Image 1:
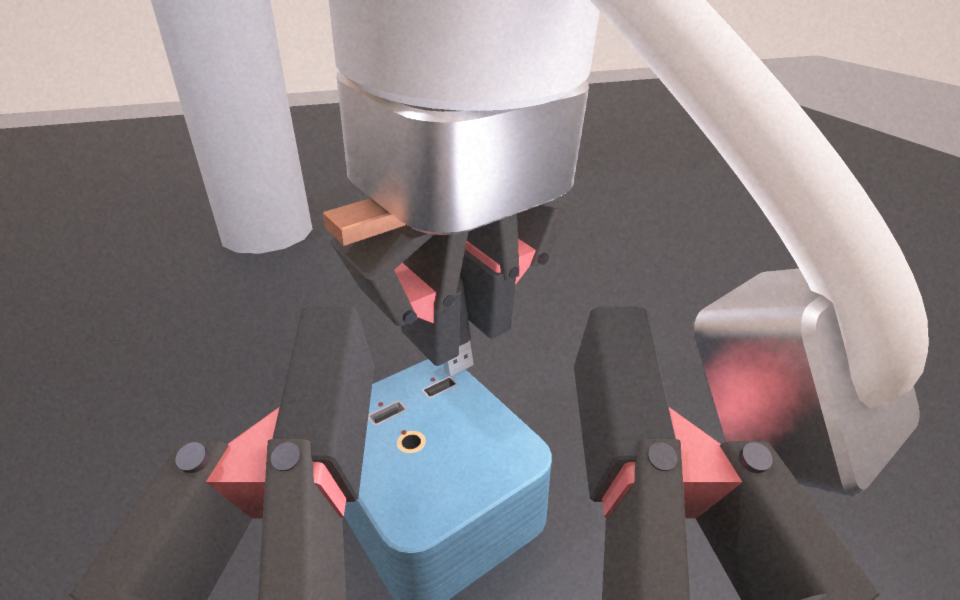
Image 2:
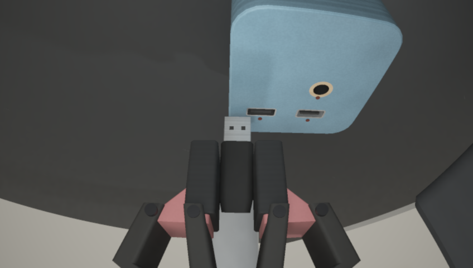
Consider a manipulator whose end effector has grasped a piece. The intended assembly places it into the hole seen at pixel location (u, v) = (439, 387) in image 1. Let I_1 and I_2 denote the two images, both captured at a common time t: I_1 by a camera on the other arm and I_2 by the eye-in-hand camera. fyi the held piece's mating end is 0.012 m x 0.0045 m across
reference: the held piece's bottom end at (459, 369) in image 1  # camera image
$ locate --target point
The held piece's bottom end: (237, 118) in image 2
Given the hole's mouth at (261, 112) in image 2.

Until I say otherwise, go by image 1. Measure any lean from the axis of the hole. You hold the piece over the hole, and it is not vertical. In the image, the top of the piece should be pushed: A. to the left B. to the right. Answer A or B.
B

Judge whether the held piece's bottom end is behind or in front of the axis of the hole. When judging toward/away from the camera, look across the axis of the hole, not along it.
Behind

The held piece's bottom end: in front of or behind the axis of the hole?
Behind

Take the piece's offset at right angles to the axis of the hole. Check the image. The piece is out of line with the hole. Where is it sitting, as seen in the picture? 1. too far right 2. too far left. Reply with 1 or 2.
1

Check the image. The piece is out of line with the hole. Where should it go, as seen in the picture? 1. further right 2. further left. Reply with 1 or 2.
2

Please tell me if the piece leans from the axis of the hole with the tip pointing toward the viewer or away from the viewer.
Toward

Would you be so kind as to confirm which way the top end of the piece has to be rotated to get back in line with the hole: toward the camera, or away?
Toward

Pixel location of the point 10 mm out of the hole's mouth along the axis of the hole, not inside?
(438, 367)

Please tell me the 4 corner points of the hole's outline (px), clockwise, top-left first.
(423, 390), (449, 377), (456, 384), (430, 397)

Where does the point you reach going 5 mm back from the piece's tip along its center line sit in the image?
(457, 358)

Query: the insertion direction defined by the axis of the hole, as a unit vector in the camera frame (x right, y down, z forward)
[0.02, 0.84, 0.54]

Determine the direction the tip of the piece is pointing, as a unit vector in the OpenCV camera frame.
[0.13, 0.91, 0.39]

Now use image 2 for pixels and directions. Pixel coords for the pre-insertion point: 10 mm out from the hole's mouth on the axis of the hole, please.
(262, 130)

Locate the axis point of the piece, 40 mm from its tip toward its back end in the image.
(235, 206)

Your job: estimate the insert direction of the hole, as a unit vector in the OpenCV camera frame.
[0.01, -0.86, 0.51]

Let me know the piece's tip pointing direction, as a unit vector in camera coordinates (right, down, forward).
[0.02, -0.95, 0.32]

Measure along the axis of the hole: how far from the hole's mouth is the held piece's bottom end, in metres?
0.0025 m

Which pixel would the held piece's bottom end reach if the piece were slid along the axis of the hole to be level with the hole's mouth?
(237, 113)

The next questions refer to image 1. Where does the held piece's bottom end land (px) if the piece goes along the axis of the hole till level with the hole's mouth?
(459, 373)
